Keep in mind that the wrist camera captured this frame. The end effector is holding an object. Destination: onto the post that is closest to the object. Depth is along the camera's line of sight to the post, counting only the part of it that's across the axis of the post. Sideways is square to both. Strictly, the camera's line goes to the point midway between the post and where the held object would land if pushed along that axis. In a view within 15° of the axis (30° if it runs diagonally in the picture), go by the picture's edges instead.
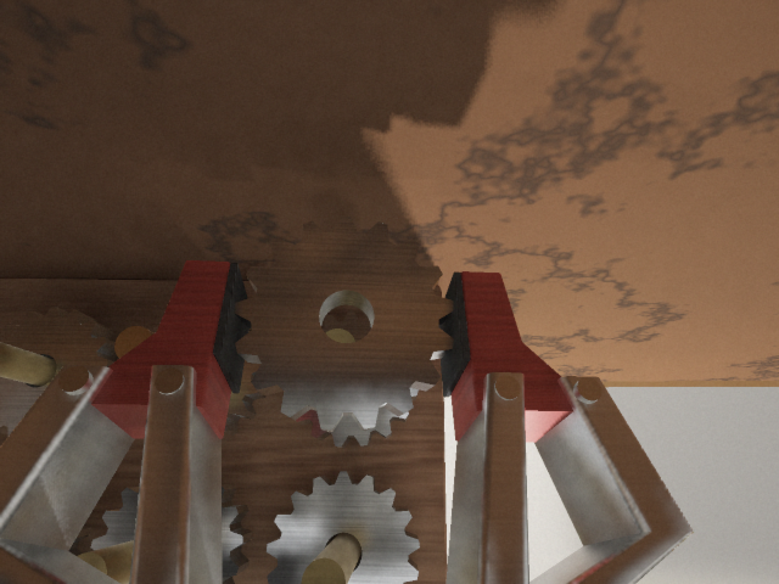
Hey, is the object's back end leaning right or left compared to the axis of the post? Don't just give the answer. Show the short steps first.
Leading end at (346, 328)
10 mm back along its center line: (346, 317)
If it were straight, that would be at (341, 315)
The difference has a component of 4.0 px right
At about 4.89 px/mm, that's 4.0 / 4.89 = 0.8 mm
Its back end leans asin(0.8 / 10) = 5° that way, so its leading end points left
So: Right

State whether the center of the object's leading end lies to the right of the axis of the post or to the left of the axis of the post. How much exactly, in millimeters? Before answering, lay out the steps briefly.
Leading end at (346, 328), post at (337, 346)
Gap along the axis ≈ 14.2 mm
Pushed straight on, it lands at (351, 344)
Its miss has a component of 14.6 px right
Scale that way ≈ 3.99 px/mm
Offset = 14.6 / 3.99 = 3.7 mm
So: Right, 3.7 mm
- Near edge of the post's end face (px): (344, 363)
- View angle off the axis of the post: 16°
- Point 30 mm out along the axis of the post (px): (318, 309)
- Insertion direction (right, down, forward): [0.02, 0.35, 0.94]
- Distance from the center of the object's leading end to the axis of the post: 3.8 mm
